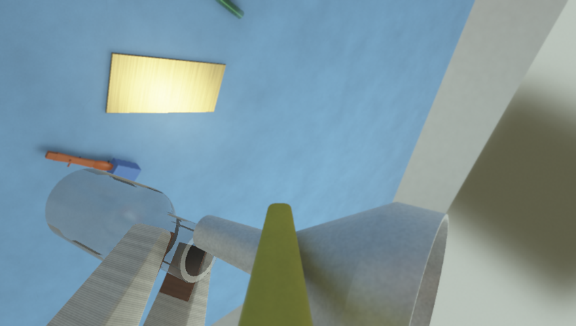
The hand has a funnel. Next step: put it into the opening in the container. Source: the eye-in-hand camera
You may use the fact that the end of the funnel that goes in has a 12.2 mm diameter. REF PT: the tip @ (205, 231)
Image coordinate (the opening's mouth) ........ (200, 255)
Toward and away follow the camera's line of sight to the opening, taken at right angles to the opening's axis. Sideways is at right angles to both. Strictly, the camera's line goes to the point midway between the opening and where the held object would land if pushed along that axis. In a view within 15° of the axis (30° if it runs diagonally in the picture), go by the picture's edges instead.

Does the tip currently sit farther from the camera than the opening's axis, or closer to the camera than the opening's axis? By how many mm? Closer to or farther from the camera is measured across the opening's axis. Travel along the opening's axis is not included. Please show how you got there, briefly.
Tip at (205, 231), opening at (200, 255)
Gap along the axis ≈ 8.5 mm
Pushed straight in, it lands at (184, 223)
Its miss has a component of 28.3 px closer to the camera
Scale that way ≈ 2.1 px/mm
Offset = 28.3 / 2.1 = 13.5 mm
Final answer: closer, 13.5 mm
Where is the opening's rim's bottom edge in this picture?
(191, 275)
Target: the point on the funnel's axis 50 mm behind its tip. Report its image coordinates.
(376, 298)
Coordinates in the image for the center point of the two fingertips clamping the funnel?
(279, 253)
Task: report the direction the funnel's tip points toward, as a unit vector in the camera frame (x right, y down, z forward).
[-0.84, -0.18, 0.51]
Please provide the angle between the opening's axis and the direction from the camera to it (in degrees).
52°
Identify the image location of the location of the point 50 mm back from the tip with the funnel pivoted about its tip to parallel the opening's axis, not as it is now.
(376, 298)
